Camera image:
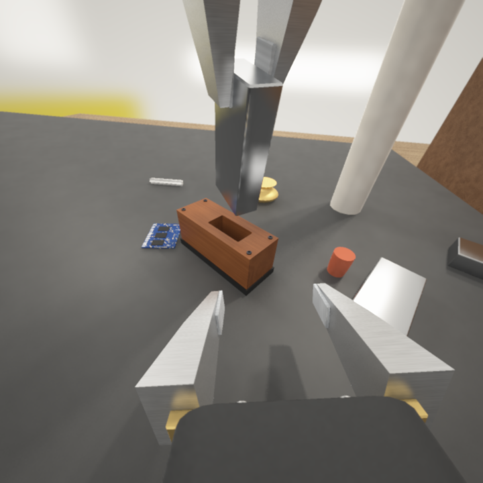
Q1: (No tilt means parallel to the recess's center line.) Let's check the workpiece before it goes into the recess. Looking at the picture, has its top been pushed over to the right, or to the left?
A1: Right
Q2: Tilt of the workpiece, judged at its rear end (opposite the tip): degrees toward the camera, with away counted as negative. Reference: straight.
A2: 13°
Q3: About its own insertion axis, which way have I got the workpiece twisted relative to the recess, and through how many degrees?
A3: Clockwise, through 19 degrees.
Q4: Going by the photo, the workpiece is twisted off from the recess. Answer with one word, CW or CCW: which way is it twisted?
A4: CW
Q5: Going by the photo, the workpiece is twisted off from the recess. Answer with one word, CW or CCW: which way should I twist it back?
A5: CCW
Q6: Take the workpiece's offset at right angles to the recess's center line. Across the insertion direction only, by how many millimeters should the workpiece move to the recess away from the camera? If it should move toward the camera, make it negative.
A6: +4.0 mm
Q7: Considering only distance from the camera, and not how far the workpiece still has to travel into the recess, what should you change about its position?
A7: Move it farther from the camera
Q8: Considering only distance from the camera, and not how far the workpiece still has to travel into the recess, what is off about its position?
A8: It is too close to the camera
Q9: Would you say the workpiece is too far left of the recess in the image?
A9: No
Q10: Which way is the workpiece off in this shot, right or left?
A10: It's off to the right.
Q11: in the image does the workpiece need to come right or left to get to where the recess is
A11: left
